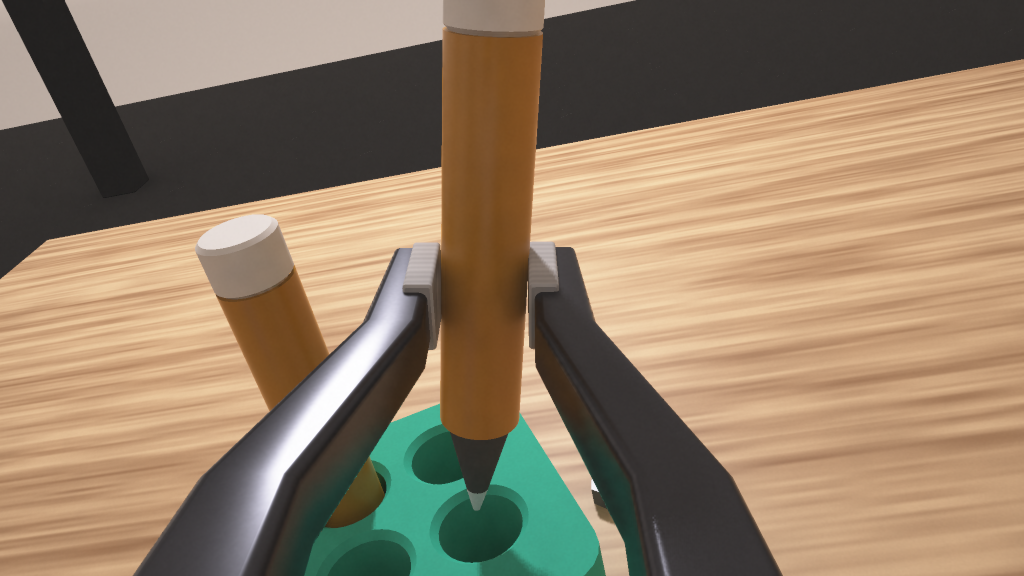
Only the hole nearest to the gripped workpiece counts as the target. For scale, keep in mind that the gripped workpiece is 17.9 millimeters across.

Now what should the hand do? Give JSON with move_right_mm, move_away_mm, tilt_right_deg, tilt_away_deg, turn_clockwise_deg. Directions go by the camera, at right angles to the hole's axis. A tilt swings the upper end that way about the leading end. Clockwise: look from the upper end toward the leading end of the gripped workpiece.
{"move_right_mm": -0.5, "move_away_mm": -1.6, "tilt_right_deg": -15, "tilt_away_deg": -1, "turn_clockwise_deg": 0}
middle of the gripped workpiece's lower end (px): (476, 508)
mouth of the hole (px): (478, 521)
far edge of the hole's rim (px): (469, 492)
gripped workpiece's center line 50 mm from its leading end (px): (482, 326)
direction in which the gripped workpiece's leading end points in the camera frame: [-0.05, 0.90, 0.44]
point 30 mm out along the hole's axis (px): (449, 428)
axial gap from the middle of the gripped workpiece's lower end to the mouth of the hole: 2.9 mm
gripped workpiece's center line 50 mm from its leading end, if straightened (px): (424, 339)
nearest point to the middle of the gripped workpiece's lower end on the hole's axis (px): (476, 513)
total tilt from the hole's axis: 15 degrees
